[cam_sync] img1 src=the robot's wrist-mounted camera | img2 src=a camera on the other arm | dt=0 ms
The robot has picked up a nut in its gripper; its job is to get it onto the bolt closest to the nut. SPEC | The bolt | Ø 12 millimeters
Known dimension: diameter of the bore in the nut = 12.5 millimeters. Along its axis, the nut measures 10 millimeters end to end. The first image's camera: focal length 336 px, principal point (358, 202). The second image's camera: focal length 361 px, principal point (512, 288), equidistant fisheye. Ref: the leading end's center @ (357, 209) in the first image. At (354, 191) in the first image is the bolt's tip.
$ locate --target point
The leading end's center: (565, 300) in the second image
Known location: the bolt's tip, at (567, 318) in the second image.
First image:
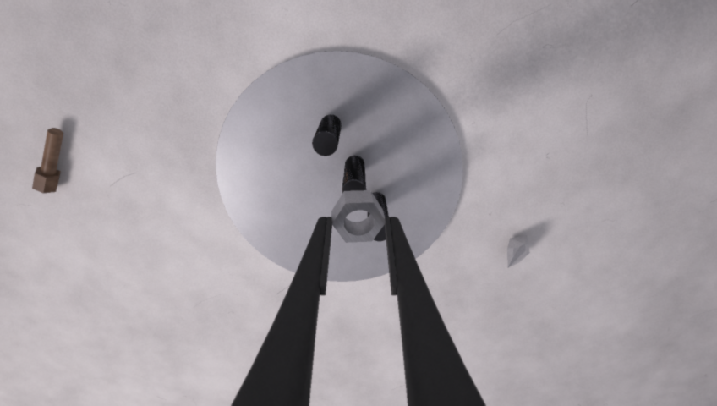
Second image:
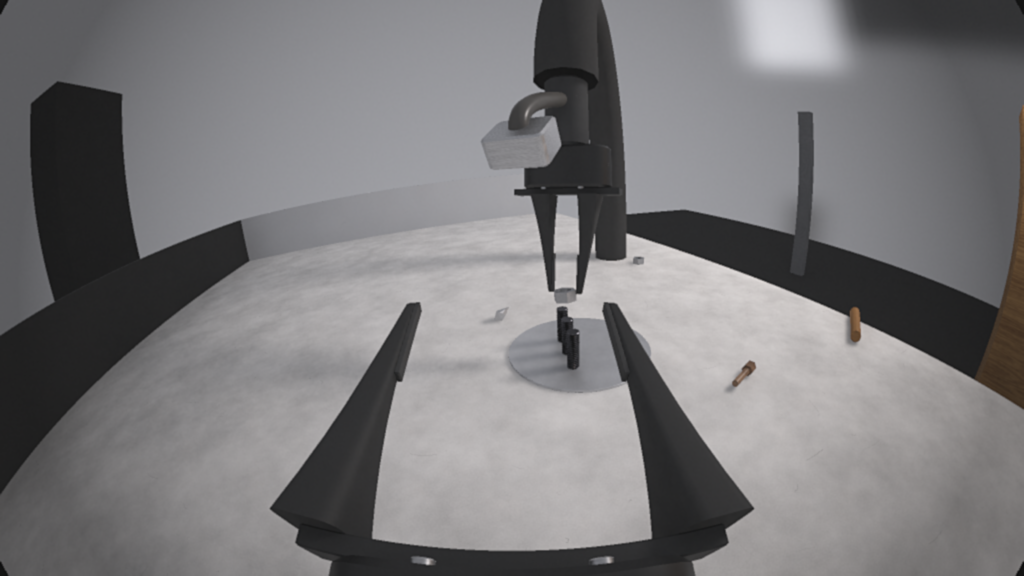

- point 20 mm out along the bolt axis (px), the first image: (353, 210)
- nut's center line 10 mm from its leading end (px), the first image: (359, 222)
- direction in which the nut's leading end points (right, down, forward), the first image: [-0.09, -0.51, 0.85]
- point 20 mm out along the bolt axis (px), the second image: (566, 299)
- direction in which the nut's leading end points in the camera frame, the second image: [0.12, 0.97, 0.23]
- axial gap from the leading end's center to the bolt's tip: 18.7 mm
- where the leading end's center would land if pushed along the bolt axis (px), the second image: (565, 318)
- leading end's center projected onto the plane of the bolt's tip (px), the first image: (357, 191)
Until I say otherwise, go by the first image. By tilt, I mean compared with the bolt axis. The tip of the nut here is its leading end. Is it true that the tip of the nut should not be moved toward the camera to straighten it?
Yes
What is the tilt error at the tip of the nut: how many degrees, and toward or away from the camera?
4° toward the camera
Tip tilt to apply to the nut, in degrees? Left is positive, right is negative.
-5°
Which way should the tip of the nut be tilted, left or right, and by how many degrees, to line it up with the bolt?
Right, 5 degrees
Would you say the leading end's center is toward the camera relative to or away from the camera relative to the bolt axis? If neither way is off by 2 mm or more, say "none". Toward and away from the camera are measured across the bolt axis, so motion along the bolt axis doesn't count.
none
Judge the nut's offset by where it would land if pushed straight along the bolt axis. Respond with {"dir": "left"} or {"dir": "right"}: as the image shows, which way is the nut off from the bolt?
{"dir": "right"}
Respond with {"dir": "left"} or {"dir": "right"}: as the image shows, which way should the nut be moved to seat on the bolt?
{"dir": "left"}
